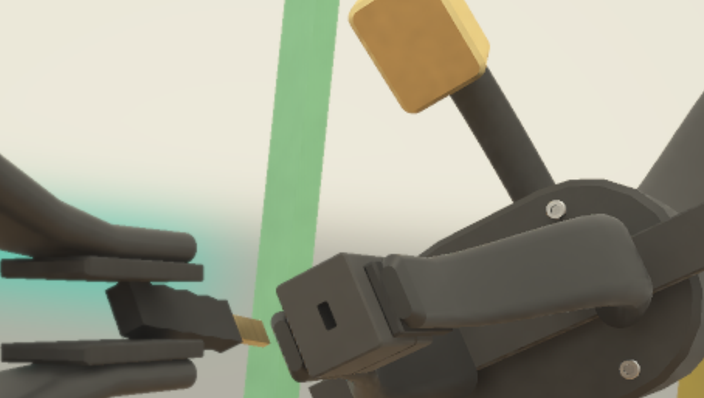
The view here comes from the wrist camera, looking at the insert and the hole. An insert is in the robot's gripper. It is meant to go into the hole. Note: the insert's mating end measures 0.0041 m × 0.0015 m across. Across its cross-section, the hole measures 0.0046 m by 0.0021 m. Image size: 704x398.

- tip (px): (262, 334)
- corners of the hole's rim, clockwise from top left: (316, 305), (326, 300), (337, 326), (327, 331)
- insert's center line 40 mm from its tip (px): (127, 307)
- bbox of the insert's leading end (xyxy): [254, 320, 271, 347]
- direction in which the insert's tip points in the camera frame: [0.43, 0.08, 0.90]
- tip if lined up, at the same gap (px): (301, 315)
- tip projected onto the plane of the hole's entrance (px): (289, 333)
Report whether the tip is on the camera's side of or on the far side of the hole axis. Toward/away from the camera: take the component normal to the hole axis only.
far side
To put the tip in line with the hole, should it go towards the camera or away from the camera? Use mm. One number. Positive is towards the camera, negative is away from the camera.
6.9
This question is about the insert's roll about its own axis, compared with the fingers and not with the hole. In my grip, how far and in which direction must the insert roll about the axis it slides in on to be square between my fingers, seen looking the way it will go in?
25° clockwise
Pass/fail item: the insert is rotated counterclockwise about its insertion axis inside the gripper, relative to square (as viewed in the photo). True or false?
True
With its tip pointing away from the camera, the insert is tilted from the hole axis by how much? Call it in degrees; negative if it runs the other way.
4
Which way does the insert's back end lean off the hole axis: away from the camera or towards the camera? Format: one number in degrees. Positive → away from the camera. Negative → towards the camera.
-4
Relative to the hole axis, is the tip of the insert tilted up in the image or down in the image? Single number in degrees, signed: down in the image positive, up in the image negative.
6
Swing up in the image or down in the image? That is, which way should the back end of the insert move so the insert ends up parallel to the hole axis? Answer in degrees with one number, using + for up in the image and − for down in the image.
-6
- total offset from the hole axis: 7.4 mm
